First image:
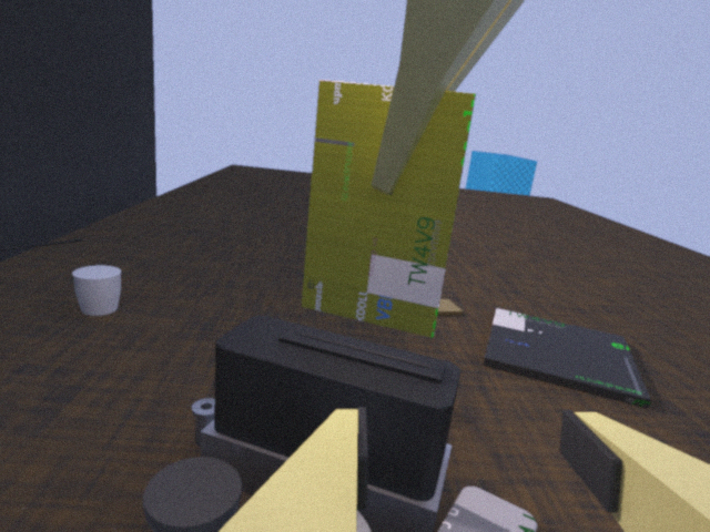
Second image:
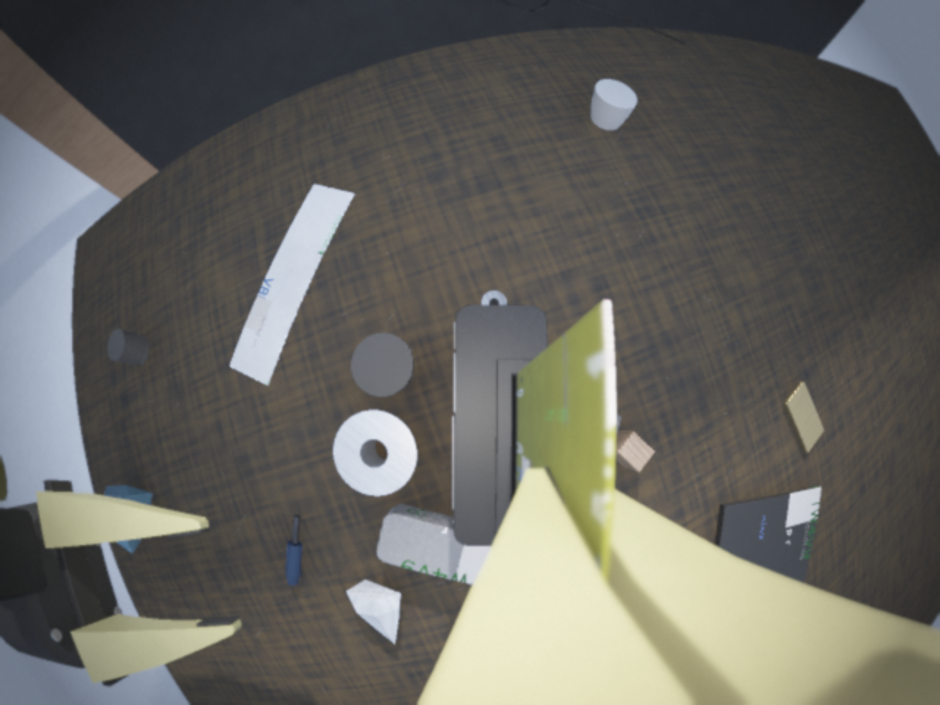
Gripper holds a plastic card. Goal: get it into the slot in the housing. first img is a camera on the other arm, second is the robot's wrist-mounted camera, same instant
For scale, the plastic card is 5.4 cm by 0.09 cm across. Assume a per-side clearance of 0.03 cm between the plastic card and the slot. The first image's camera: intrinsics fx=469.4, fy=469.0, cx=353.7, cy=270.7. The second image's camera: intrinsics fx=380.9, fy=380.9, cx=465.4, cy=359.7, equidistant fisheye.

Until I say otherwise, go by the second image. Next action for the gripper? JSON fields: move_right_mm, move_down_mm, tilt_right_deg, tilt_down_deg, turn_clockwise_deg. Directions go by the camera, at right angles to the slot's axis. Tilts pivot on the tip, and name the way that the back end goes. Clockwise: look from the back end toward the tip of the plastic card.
{"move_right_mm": 0.0, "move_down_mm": -0.1, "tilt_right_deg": 0, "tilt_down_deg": 0, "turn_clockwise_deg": 0}
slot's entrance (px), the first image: (361, 349)
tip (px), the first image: (364, 321)
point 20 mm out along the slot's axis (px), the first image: (366, 302)
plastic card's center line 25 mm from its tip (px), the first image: (372, 260)
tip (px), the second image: (518, 452)
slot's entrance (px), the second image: (514, 448)
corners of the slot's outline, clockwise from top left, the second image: (512, 377), (516, 377), (515, 517), (511, 517)
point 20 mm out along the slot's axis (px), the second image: (521, 454)
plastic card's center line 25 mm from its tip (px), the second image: (530, 462)
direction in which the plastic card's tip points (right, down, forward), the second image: [0.01, 0.13, 0.99]
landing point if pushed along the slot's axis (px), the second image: (514, 448)
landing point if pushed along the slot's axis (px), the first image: (361, 349)
